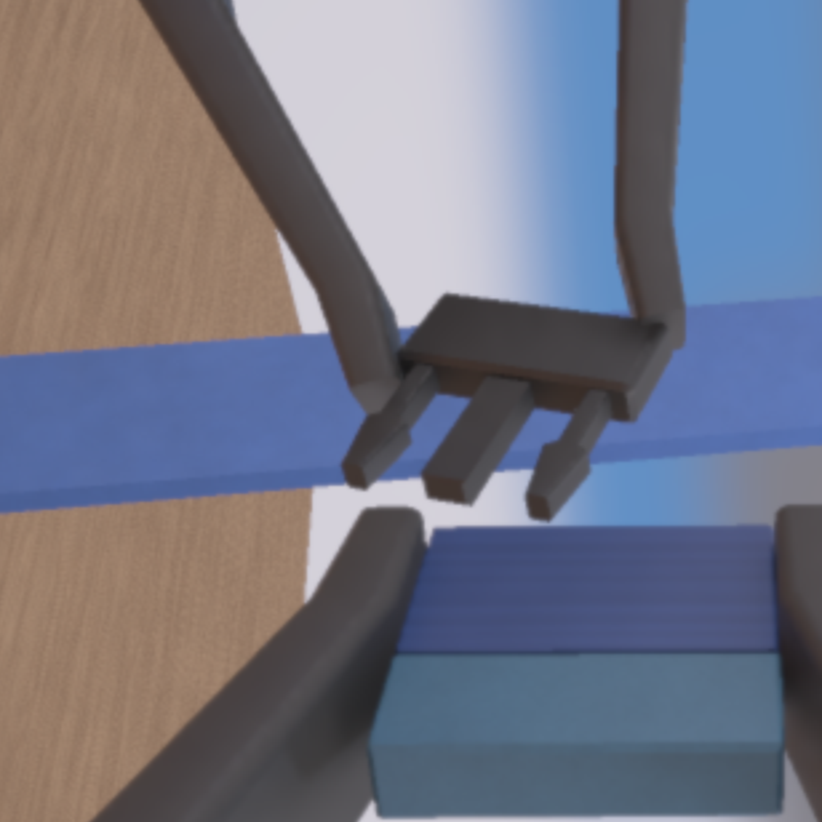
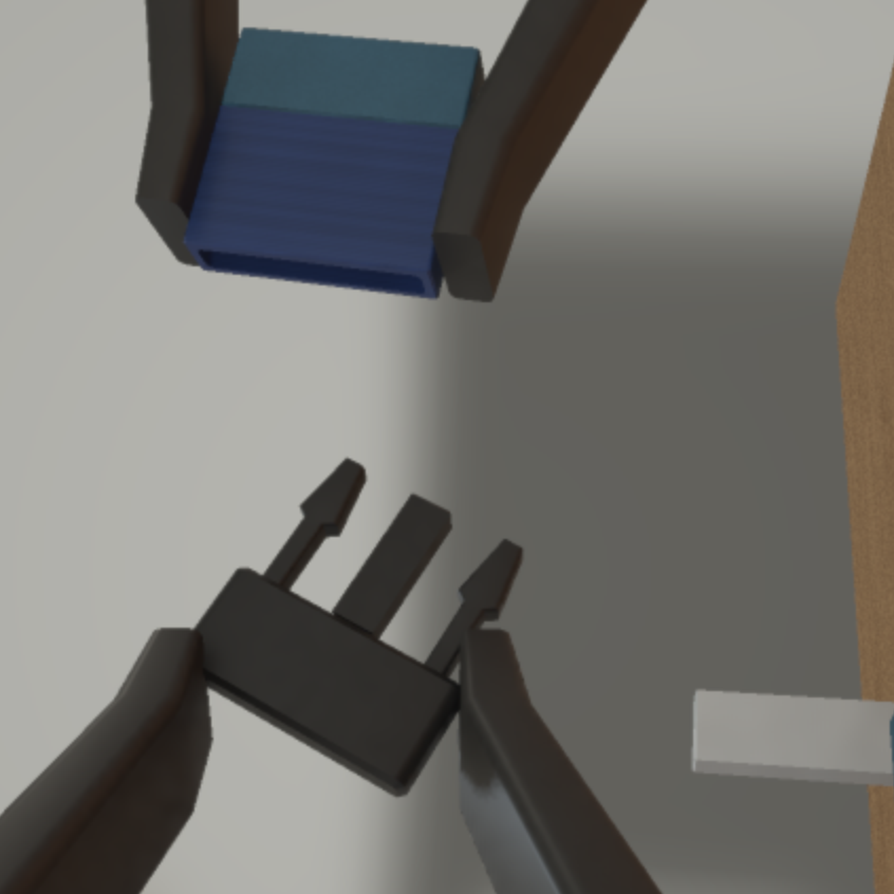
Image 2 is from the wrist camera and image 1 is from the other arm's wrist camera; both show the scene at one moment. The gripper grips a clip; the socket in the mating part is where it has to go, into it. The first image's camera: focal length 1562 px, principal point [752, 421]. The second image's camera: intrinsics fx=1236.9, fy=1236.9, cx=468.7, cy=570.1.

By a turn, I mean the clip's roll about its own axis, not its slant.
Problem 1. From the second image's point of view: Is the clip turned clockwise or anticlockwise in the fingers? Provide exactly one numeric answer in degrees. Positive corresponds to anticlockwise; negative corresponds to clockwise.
4
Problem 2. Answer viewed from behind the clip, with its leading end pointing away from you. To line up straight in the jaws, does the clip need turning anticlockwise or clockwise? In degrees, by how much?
Clockwise, 4°
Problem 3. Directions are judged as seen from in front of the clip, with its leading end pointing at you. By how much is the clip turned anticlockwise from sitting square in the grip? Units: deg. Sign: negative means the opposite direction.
-4
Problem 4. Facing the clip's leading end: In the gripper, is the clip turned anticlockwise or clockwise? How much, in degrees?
Clockwise, 4°
